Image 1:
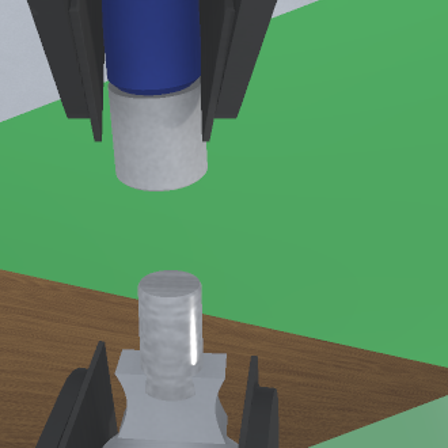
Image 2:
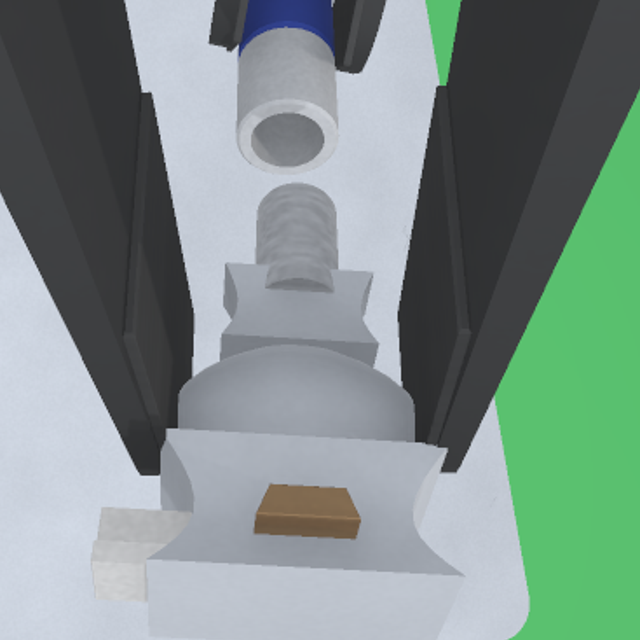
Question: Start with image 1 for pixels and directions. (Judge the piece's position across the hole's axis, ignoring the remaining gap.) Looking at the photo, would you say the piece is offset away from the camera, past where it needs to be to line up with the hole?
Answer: No
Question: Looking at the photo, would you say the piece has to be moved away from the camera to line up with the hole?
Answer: Yes
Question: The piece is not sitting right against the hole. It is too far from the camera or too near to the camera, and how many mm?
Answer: Too near to the camera, by 4.1 mm.
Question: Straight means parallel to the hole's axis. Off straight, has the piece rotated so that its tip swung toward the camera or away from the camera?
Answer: Away from the camera
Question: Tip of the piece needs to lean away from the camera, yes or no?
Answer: No
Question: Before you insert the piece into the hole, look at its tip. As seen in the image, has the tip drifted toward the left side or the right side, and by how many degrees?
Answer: The right side, 2 degrees
